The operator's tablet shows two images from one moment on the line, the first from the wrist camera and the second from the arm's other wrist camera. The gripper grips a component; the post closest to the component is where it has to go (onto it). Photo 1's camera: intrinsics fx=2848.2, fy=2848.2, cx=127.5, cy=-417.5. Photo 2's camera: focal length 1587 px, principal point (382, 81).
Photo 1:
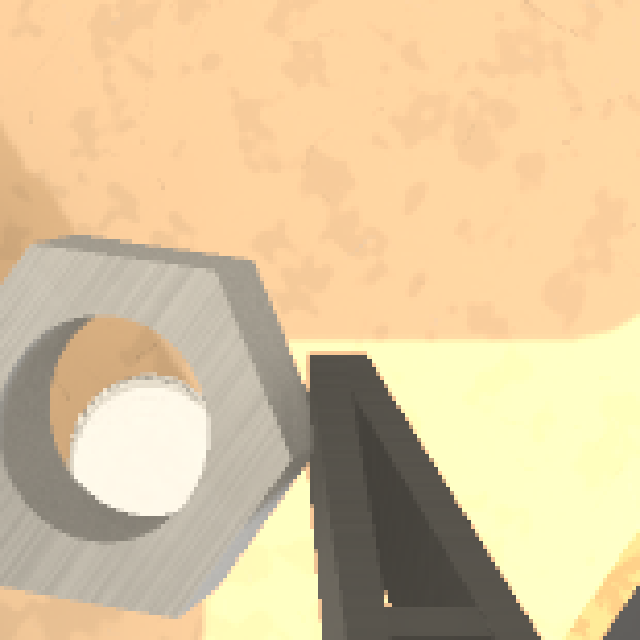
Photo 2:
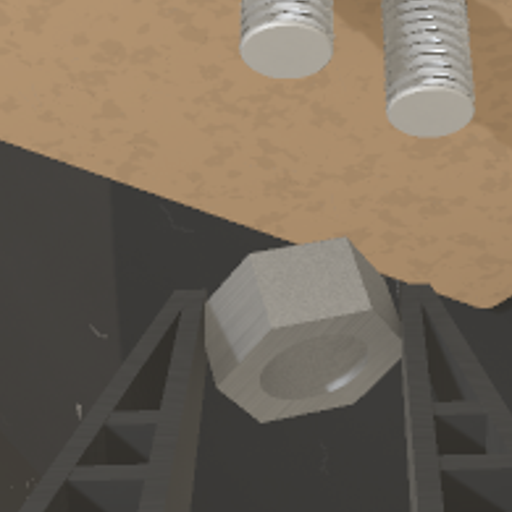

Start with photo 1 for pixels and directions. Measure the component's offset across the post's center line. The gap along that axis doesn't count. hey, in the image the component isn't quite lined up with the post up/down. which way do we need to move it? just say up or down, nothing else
down
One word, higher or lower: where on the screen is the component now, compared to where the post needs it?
higher
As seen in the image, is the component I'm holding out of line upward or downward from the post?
upward
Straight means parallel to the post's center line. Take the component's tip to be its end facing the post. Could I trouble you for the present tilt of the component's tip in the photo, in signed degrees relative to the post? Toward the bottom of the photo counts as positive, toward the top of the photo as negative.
-4°
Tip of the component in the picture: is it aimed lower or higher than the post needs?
higher
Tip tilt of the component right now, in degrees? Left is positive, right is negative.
-15°
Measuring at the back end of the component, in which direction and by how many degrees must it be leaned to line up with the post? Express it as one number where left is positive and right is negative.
-15°
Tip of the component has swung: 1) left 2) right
2
